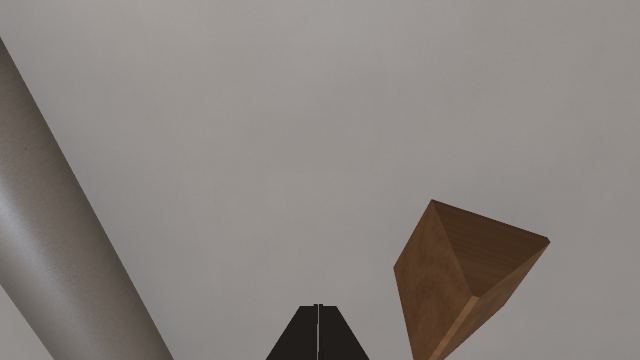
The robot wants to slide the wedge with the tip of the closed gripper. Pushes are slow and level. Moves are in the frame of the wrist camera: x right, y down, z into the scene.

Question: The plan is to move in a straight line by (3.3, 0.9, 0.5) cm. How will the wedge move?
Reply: It slides, and turns counterclockwise by about 20° (seen from above).

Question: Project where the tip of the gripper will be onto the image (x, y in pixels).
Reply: (429, 348)
